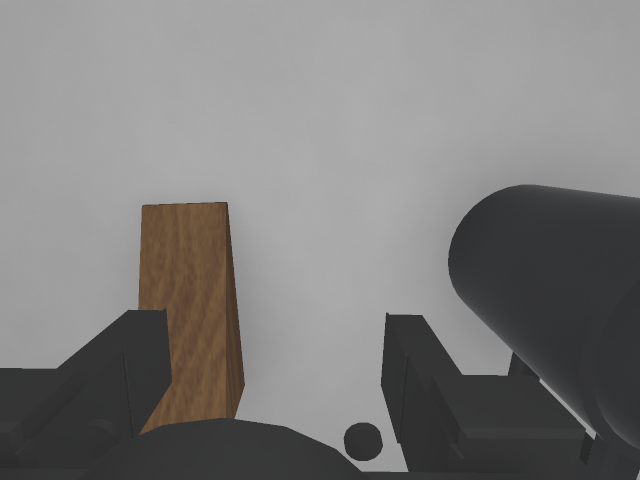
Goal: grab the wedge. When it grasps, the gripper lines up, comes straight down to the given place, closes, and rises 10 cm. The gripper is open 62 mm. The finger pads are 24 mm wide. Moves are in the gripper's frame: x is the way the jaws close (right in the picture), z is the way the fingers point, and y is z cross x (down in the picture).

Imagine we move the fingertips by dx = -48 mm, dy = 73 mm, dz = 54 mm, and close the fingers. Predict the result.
It's held firmly, and lifts cleanly.
